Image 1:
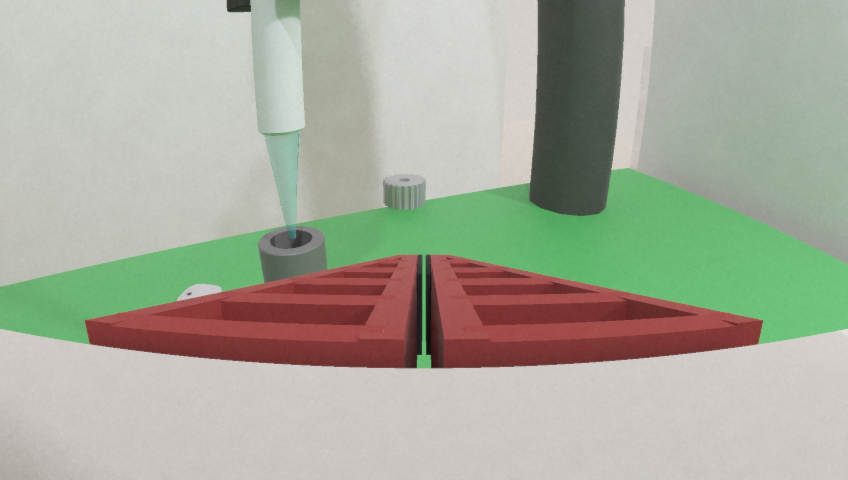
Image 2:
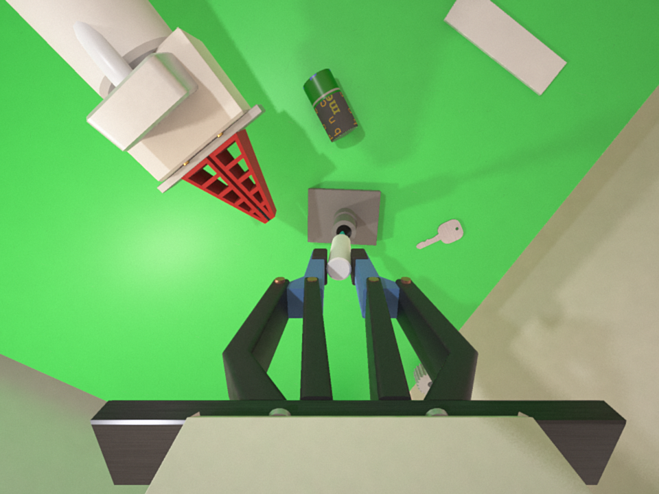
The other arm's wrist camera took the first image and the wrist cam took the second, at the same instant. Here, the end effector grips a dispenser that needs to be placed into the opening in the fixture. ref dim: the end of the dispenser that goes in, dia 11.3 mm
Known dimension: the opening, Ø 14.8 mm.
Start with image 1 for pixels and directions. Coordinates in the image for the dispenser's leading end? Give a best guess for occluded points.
(292, 237)

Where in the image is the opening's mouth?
(291, 239)

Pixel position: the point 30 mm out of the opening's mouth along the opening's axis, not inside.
(281, 152)

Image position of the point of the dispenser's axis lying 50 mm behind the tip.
(278, 86)

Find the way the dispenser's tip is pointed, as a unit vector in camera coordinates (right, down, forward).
[-0.01, 0.90, 0.43]

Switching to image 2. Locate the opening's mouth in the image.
(343, 232)

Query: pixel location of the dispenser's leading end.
(342, 232)

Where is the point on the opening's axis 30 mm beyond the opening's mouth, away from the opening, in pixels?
(343, 240)

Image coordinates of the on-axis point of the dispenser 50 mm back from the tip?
(340, 247)

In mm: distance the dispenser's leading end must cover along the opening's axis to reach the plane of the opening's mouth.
1.1 mm

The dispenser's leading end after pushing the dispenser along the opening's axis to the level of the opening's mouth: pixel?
(342, 232)

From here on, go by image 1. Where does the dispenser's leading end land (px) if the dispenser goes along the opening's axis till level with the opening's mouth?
(293, 240)

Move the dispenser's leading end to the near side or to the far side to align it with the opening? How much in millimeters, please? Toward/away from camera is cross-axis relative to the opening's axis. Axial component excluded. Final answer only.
far side, 1.4 mm

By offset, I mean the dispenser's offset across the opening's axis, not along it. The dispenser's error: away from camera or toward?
Toward the camera.

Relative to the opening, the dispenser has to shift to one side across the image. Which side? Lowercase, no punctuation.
left
